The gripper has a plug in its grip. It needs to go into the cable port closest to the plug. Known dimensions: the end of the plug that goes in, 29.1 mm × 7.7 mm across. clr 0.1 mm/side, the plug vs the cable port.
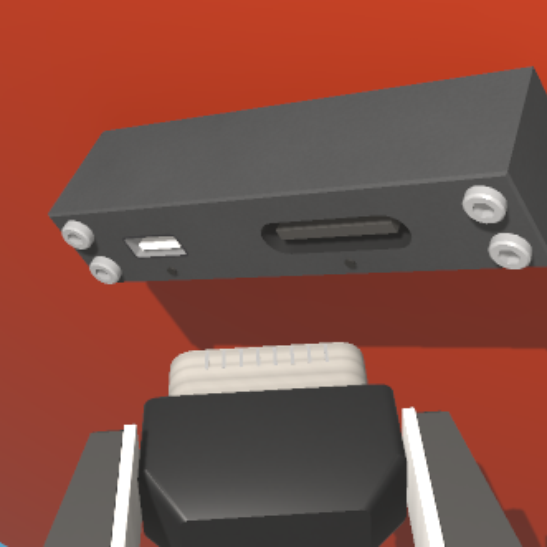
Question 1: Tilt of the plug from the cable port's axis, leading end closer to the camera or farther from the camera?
farther
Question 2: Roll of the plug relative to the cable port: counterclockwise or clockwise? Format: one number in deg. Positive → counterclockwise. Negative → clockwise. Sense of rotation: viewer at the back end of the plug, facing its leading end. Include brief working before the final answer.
Across its leading end, its midline runs from x=171, y=370 to x=362, y=359
Matched to the cable port, that would run from x=183, y=400 to x=353, y=328
So it's rolled about 25° clockwise
Answer: -25
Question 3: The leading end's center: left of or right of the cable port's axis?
left
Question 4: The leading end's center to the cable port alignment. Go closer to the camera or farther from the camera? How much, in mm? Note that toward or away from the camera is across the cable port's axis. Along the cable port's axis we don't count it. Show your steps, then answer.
Leading end at x=267, y=364, cable port at x=333, y=235
Gap along the axis ≈ 27.4 mm
Pushed straight in, it lands at x=324, y=224
Its miss has a component of 6.7 px closer to the camera
Scale that way ≈ 3.51 px/mm
Offset = 6.7 / 3.51 = 1.9 mm
Answer: 1.9 mm farther
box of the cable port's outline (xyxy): [260, 215, 411, 253]
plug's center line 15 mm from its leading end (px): x=271, y=448
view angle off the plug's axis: 45°
